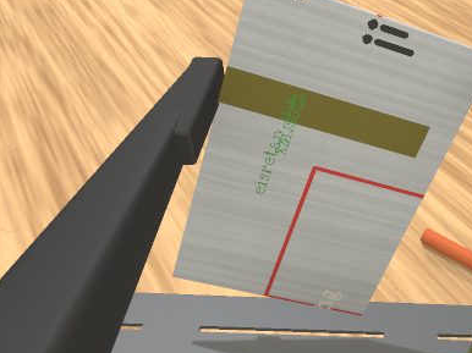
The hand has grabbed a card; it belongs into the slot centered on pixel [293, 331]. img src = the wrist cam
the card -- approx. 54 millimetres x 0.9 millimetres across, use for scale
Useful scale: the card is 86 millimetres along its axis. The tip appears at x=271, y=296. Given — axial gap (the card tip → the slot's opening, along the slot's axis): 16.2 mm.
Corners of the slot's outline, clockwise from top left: x=202, y=325, x=382, y=331, x=382, y=337, x=200, y=331
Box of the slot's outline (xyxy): [200, 325, 382, 337]
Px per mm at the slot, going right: 3.4
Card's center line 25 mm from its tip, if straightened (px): x=269, y=238
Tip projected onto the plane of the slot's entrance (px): x=271, y=327
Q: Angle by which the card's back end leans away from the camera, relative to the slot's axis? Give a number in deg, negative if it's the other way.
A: 6.4
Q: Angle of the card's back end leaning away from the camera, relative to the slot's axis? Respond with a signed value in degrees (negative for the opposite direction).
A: 6.4
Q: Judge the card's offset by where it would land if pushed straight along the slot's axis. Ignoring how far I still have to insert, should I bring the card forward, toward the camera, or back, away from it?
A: I should bring it forward.
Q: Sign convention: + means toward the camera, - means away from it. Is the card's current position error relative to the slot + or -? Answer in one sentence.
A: The error is -.
